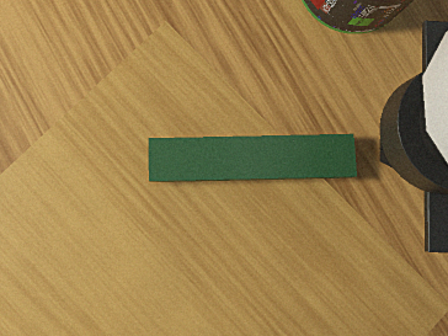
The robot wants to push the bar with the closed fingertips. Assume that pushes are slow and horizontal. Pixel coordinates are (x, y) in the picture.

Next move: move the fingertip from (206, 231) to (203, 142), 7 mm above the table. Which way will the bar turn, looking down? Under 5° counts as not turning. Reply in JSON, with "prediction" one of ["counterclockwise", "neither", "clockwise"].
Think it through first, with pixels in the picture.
In the picture, it goes mostly up.
The center of mass is at (250, 158).
The push's line passes left of the center of mass.
Pushing up, left of the center of mass, turns it clockwise.
Answer: {"prediction": "clockwise"}
